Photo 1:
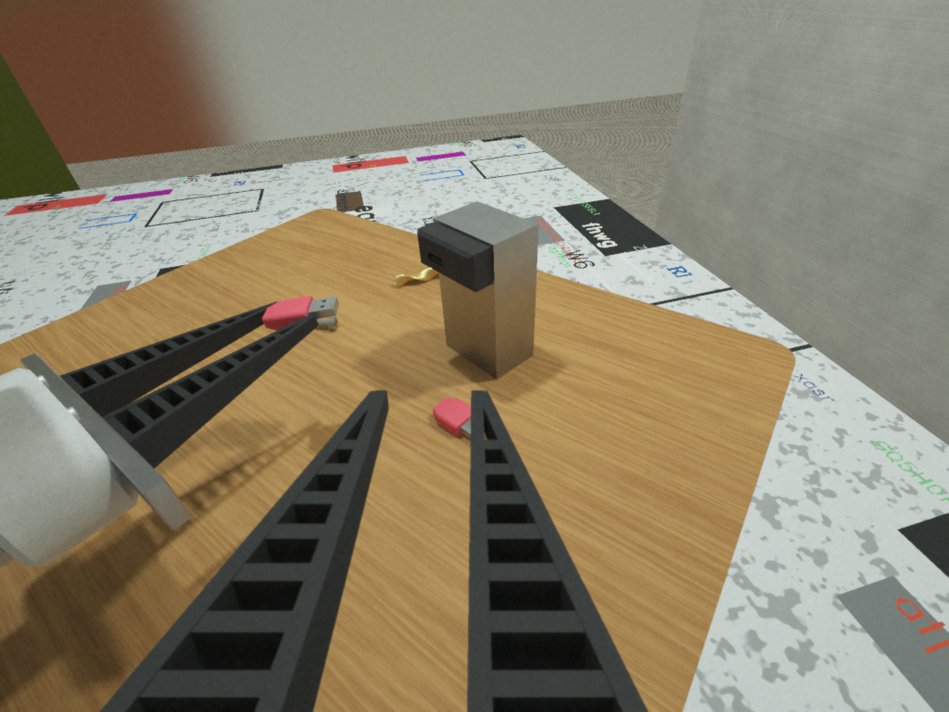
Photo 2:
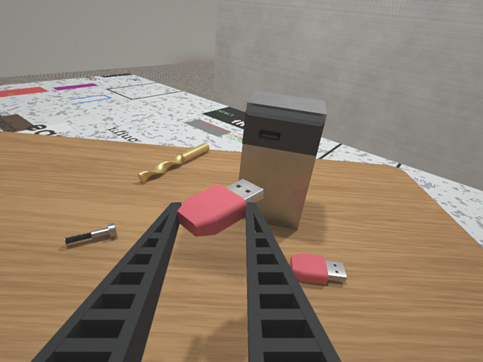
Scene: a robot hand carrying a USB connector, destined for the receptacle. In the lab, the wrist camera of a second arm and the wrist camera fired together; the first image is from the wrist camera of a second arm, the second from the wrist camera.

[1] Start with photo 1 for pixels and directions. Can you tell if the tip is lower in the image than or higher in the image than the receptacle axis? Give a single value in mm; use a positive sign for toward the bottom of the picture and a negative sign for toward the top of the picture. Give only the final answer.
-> 1.0
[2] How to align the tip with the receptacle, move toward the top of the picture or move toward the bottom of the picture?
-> up
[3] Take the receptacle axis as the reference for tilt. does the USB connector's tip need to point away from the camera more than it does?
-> yes
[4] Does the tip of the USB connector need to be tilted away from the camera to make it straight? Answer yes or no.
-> yes
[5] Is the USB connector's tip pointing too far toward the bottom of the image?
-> Yes
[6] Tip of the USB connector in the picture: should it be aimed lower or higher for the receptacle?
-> higher
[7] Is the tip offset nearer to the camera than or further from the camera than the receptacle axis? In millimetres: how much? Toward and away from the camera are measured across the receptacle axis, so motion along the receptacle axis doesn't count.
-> further, 0.5 mm
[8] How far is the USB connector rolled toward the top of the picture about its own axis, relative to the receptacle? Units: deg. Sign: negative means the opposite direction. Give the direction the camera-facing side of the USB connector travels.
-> 6
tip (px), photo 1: [336, 305]
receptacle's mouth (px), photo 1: [435, 259]
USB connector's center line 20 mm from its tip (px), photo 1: [294, 313]
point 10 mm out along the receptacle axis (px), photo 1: [420, 266]
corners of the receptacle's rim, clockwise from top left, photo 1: [427, 251], [442, 259], [442, 267], [428, 259]
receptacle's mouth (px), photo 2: [269, 135]
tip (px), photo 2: [253, 188]
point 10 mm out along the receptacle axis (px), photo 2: [267, 141]
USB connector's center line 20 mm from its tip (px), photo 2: [215, 208]
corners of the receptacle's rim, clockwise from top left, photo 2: [259, 129], [280, 133], [279, 140], [258, 137]
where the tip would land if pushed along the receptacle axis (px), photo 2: [269, 137]
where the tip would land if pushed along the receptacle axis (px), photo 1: [435, 261]
